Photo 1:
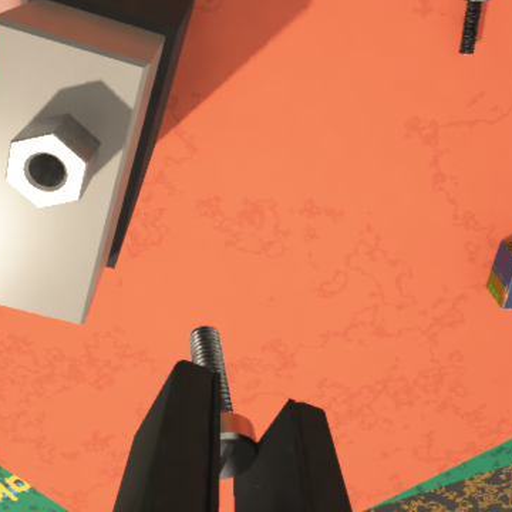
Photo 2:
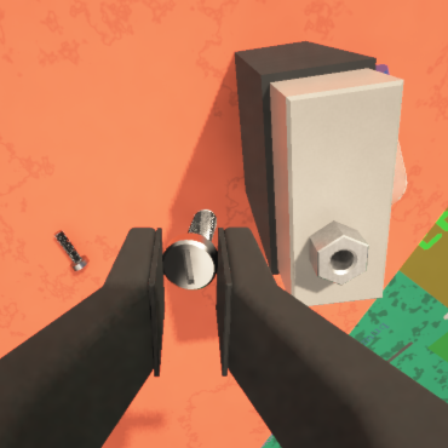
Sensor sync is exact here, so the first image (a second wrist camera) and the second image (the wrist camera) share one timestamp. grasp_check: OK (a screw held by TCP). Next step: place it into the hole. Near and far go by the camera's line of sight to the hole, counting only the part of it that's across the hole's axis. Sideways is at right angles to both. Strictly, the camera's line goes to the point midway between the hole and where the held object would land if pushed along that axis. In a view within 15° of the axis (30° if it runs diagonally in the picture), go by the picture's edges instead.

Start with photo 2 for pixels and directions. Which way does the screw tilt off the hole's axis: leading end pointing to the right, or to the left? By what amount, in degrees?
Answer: right, 9°

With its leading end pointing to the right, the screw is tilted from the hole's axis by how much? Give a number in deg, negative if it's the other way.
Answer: 9

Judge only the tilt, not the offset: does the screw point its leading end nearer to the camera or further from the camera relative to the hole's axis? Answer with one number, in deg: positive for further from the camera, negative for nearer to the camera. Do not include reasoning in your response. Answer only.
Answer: 5

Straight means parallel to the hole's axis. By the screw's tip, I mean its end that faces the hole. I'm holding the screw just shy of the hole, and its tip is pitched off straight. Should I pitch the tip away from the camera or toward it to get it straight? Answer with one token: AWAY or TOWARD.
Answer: TOWARD

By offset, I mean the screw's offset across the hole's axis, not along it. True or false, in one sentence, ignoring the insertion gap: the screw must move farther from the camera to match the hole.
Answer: True, it must move farther from the camera.

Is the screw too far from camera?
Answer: No

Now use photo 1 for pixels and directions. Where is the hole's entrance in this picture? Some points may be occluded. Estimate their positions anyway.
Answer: (45, 172)

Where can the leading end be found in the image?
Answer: (204, 335)

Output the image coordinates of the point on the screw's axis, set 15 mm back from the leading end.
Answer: (214, 404)

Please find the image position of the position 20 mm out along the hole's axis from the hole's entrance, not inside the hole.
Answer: (2, 230)

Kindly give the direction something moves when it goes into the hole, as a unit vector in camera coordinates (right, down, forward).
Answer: [0.02, -0.42, 0.91]

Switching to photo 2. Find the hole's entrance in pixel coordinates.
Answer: (342, 261)

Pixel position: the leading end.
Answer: (205, 220)

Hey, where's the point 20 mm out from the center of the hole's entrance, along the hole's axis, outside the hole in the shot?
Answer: (367, 301)

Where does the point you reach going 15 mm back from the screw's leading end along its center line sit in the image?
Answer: (195, 246)

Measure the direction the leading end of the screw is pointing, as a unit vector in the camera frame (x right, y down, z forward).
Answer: [0.16, -0.51, 0.85]

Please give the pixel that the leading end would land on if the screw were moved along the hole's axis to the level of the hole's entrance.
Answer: (204, 208)

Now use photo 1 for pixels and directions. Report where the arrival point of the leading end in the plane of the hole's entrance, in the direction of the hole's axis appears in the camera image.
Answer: (205, 309)

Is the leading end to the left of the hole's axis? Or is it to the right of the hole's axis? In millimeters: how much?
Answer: right, 37 mm

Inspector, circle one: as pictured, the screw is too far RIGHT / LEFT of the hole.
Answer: Right

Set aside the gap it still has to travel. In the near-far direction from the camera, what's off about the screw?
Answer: It's too far from the camera.
